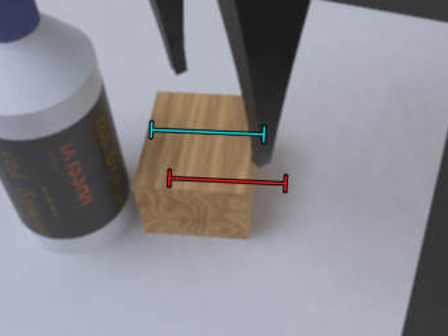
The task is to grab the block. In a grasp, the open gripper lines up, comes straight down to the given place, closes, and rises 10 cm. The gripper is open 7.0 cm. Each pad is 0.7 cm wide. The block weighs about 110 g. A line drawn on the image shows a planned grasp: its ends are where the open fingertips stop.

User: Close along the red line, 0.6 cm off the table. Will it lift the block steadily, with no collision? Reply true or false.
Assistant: false
